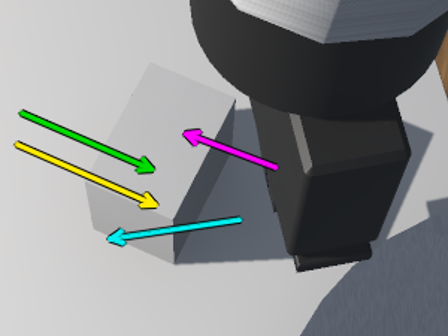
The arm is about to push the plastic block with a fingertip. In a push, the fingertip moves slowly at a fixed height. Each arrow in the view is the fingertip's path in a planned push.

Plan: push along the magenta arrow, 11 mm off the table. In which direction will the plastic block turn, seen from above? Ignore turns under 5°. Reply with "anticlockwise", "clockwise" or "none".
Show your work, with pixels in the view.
The push goes from (275, 167) to (186, 133).
In the view, it goes mostly left.
The center of mass is at (162, 165). Projected to the push's height, it's at (162, 178).
The push's line passes above the center of mass.
Pushing left, above the center of mass, turns it counterclockwise.
Answer: anticlockwise
